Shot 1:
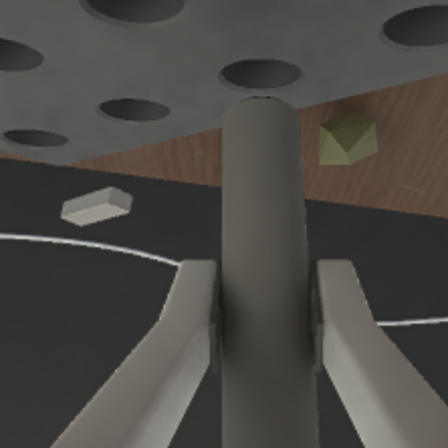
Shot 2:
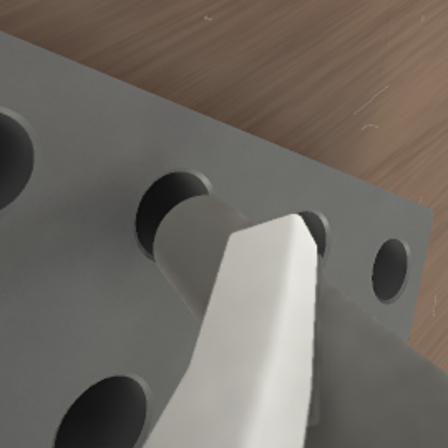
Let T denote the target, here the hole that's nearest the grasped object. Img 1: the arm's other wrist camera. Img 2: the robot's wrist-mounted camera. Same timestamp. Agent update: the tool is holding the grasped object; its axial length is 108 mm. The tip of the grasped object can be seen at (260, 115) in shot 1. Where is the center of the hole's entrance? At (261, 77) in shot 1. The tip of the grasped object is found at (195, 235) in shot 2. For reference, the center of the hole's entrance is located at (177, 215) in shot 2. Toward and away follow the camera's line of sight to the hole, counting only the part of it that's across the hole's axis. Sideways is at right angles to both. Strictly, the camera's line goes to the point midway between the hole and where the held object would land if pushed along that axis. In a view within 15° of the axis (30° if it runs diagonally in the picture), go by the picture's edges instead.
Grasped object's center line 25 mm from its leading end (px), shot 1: (263, 196)
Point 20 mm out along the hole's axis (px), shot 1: (261, 146)
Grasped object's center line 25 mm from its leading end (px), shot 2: (238, 280)
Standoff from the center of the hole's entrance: 12 mm
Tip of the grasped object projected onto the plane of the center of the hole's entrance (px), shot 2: (167, 226)
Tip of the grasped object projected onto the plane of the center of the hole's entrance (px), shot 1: (260, 72)

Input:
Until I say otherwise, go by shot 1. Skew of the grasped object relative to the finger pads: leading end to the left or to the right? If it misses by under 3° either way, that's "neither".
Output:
neither

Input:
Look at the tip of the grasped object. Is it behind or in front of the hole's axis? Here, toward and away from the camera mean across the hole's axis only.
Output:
In front

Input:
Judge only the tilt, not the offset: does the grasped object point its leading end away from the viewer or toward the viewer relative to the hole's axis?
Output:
Away

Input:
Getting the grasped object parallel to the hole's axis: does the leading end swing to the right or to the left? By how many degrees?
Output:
1° right

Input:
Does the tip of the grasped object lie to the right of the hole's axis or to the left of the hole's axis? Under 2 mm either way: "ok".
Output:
ok
